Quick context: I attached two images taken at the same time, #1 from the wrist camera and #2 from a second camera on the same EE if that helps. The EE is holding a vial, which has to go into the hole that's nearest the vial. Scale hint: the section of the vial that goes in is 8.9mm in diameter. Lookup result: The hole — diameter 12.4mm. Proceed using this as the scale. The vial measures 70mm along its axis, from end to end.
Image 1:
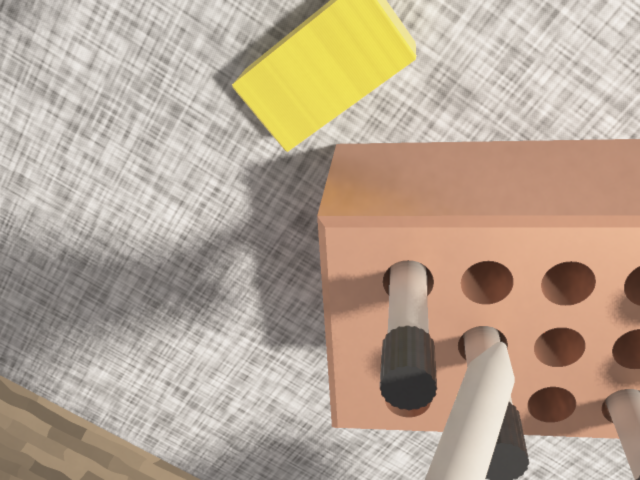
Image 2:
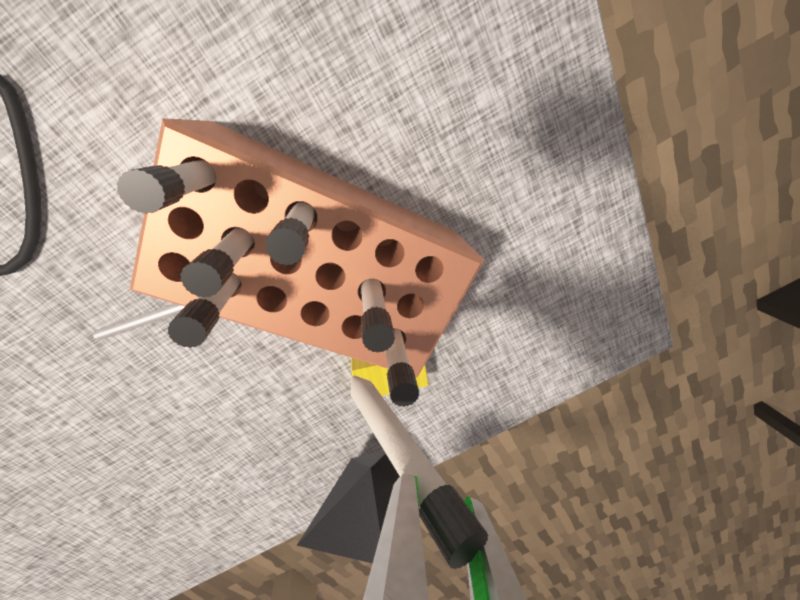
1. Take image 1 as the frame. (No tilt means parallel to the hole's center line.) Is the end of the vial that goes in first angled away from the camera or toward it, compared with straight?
toward
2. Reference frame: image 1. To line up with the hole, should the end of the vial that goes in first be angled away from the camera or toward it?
away
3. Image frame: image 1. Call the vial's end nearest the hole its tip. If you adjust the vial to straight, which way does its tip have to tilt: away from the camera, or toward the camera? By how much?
Away from the camera, 4 degrees
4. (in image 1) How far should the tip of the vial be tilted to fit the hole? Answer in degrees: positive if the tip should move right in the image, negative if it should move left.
-21°
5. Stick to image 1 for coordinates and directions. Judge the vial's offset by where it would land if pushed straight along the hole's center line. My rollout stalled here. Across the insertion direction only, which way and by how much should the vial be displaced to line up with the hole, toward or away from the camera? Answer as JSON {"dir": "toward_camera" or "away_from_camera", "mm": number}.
{"dir": "away_from_camera", "mm": 5}
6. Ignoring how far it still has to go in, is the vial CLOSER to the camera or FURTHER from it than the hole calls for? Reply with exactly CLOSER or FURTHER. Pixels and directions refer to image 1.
CLOSER
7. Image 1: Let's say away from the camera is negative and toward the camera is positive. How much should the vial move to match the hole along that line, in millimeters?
-5 mm
